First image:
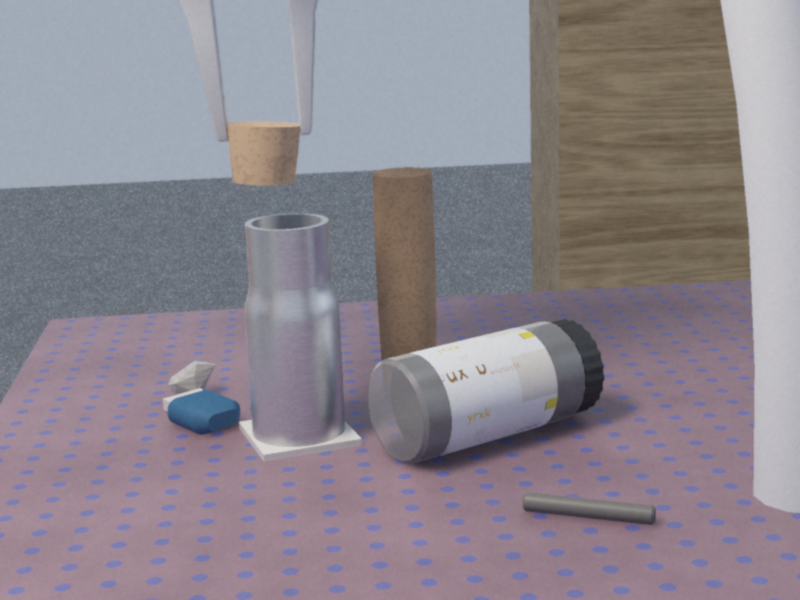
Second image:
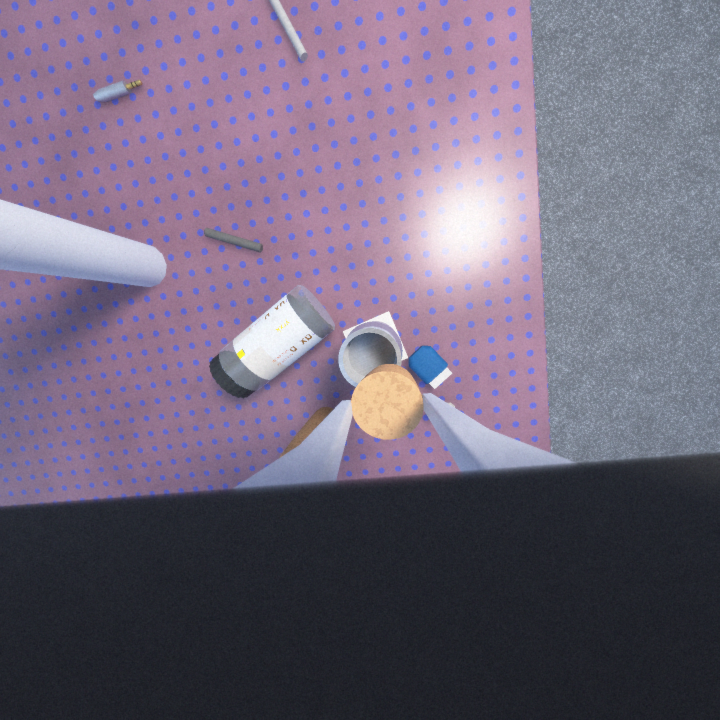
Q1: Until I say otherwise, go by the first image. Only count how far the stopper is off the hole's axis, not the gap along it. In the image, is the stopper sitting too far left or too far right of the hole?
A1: Left

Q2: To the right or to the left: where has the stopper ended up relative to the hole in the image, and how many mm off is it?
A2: To the left, 10 mm

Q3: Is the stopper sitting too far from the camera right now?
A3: Yes

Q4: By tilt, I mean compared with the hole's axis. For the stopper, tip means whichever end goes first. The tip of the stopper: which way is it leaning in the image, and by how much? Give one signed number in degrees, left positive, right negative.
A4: 4°

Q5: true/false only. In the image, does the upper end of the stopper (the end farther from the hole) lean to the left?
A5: false

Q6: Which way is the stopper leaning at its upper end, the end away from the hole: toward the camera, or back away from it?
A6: Back away from it

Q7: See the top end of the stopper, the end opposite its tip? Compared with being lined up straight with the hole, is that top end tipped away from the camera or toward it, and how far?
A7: Away from the camera, 3 degrees.

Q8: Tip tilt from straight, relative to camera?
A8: 3° toward the camera.
